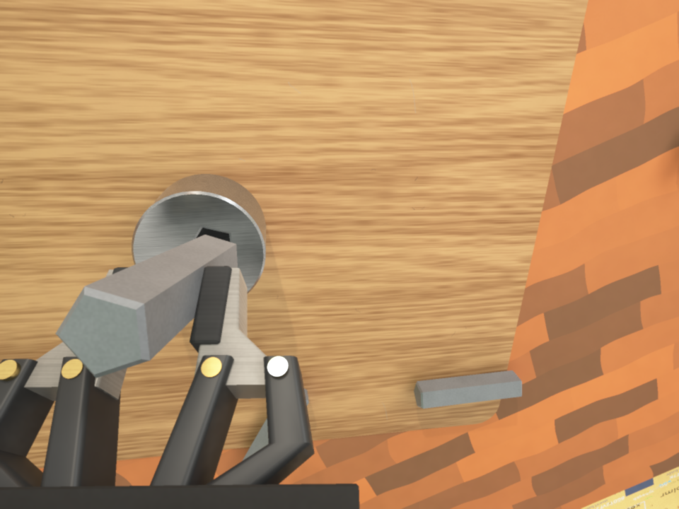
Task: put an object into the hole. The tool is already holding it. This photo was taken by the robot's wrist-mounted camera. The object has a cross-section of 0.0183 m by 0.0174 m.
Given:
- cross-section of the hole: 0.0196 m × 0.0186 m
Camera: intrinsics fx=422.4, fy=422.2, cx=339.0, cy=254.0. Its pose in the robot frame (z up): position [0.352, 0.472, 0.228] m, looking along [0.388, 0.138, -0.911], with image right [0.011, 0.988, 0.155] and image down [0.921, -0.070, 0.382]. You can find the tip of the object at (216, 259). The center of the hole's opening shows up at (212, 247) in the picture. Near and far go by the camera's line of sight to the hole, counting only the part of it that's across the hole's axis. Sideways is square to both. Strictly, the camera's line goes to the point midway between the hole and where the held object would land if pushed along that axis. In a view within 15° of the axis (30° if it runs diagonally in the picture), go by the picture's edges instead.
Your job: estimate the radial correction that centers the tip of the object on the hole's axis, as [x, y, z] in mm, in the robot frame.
[13.4, -8.5, 0.0]

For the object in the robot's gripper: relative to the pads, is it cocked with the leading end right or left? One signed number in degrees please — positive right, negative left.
0

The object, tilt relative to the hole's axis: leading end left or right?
right

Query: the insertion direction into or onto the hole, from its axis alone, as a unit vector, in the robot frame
[0.00, 0.00, -1.00]

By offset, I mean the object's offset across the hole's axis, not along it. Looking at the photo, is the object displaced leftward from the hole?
No

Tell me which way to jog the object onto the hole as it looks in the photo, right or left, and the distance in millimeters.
Left, 2.8 millimeters

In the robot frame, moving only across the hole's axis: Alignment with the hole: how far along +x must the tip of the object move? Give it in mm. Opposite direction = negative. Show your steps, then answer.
Move right ≈ -2.8 mm, along [0.38, 0.93, 0.00]
Move to the far side ≈ 15.6 mm, along [0.93, -0.38, 0.00]
x: -2.8 × 0.38 + 15.6 × 0.93 = 13.4 mm
=> 13.4

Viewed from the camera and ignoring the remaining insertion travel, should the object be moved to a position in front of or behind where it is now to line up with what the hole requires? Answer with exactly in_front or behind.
behind

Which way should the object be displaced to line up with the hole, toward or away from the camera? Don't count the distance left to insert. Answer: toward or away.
away

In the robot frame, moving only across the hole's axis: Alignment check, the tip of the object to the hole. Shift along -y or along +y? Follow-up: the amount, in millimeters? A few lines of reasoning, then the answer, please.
Move right ≈ -2.8 mm, along [0.38, 0.93, 0.00]
Move to the far side ≈ 15.6 mm, along [0.93, -0.38, 0.00]
y: -2.8 × 0.93 + 15.6 × -0.38 = -8.5 mm
=> -y, 8.5 mm

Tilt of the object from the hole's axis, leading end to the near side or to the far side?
far side

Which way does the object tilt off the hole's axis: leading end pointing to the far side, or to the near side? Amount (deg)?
far side, 8°

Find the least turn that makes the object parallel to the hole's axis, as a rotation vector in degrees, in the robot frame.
[-9, 12, 0]

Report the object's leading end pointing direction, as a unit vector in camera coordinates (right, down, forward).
[0.00, -0.18, 0.98]

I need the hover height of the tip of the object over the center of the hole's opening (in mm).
46.8 mm

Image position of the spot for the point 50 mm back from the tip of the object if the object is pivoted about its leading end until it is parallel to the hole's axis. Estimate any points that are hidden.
(193, 338)

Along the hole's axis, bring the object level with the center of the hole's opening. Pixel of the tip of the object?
(227, 219)
